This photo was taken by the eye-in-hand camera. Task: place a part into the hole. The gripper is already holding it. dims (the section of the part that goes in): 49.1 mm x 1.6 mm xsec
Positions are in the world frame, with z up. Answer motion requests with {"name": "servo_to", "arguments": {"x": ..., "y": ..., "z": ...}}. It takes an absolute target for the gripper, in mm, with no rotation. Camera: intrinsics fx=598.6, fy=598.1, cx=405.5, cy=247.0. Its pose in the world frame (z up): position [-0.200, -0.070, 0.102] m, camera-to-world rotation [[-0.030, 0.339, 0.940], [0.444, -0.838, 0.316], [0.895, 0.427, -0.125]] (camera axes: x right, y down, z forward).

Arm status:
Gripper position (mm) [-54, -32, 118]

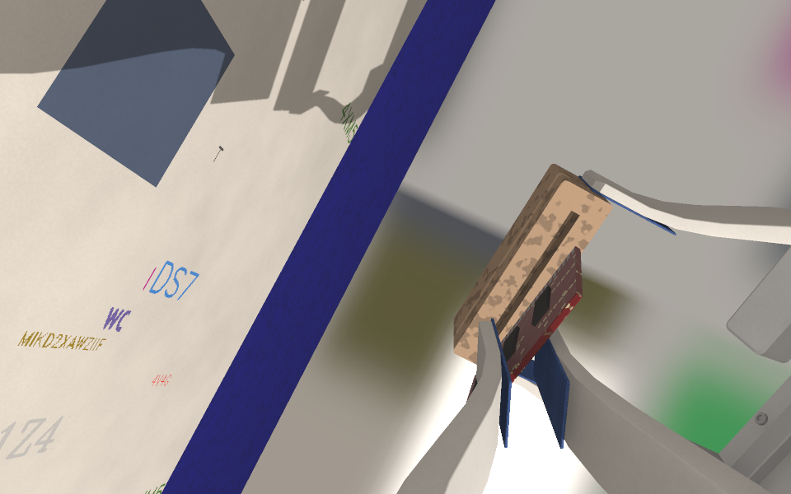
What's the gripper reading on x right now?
-54
